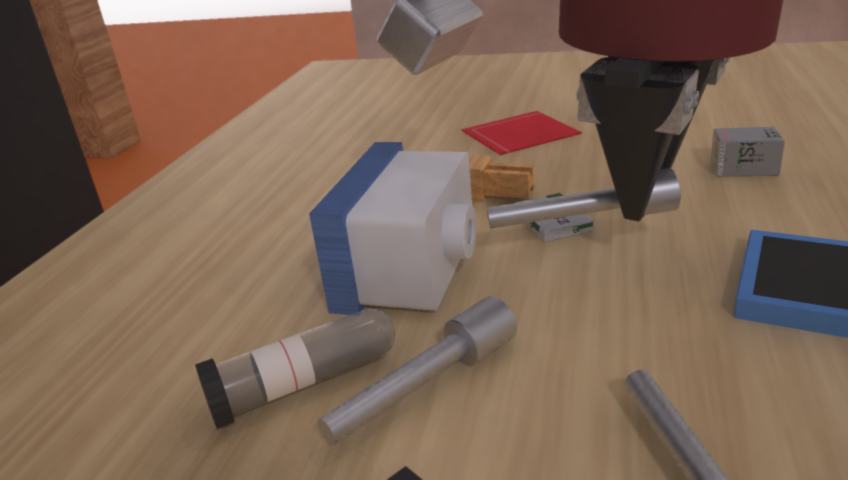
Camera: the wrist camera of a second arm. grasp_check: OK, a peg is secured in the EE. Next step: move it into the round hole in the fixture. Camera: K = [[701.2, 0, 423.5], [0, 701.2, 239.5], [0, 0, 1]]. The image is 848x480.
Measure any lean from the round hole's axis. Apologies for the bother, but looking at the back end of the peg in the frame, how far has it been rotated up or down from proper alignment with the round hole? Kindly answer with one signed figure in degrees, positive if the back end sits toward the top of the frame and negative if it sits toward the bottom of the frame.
+12°

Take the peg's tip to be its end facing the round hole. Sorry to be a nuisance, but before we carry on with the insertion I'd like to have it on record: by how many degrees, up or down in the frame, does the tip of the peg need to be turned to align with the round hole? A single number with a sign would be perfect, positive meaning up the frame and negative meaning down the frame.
+12°
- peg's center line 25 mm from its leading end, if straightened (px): [550, 220]
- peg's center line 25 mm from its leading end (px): [550, 208]
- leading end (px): [488, 218]
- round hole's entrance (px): [470, 231]
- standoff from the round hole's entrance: 4.3 mm

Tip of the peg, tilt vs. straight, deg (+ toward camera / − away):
15°
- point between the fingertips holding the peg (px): [644, 203]
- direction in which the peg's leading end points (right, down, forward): [-0.99, 0.16, 0.04]

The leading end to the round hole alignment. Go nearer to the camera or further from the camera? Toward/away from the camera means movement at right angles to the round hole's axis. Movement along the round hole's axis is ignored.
nearer
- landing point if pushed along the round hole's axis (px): [478, 217]
